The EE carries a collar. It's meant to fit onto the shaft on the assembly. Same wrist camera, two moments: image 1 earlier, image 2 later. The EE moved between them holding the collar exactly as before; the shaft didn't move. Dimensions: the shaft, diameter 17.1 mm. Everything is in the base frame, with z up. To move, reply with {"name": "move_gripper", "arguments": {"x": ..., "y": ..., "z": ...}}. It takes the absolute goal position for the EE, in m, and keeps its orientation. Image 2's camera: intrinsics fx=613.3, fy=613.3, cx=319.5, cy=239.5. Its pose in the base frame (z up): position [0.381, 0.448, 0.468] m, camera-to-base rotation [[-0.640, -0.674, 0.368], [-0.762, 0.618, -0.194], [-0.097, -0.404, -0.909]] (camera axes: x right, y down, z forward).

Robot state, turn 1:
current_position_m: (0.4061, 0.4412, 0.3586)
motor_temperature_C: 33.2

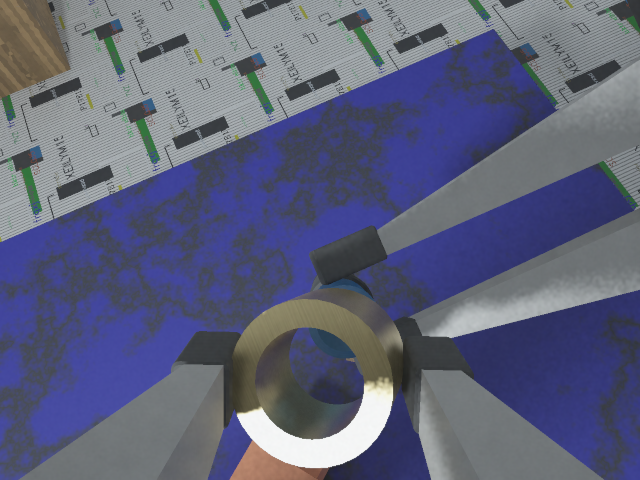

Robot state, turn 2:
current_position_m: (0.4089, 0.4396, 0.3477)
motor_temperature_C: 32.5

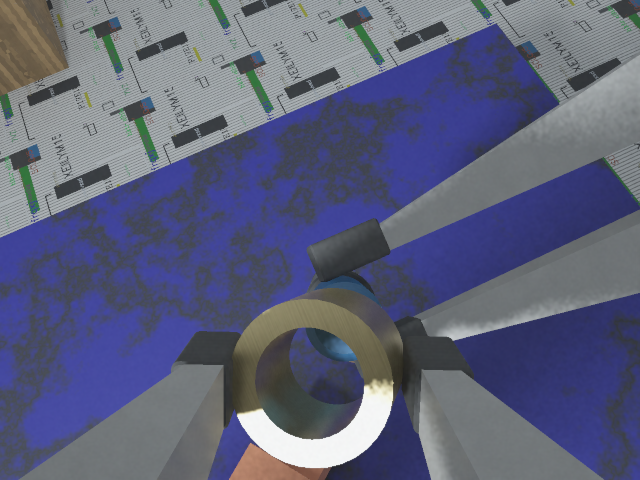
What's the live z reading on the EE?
0.3477
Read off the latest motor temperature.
32.5 C
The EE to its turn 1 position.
{"name": "move_gripper", "arguments": {"x": 0.4061, "y": 0.4412, "z": 0.3586}}
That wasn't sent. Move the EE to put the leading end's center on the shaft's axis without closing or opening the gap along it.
{"name": "move_gripper", "arguments": {"x": 0.4121, "y": 0.4337, "z": 0.3501}}
